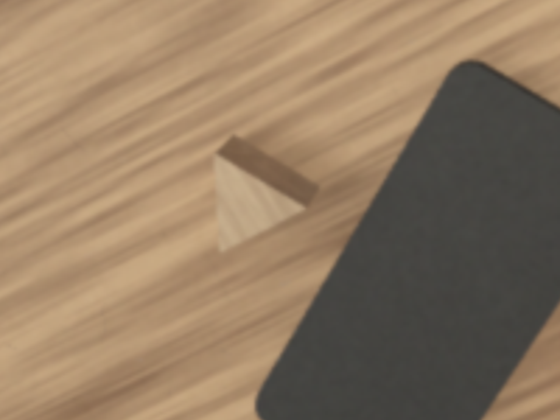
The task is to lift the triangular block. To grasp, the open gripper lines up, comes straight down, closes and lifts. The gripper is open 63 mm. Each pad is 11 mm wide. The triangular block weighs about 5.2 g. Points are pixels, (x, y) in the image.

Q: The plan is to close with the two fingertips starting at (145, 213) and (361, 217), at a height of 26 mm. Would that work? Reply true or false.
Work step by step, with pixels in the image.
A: Way in: clear.
Between the pads: nothing. They close 6 mm short of it.
Answer: false
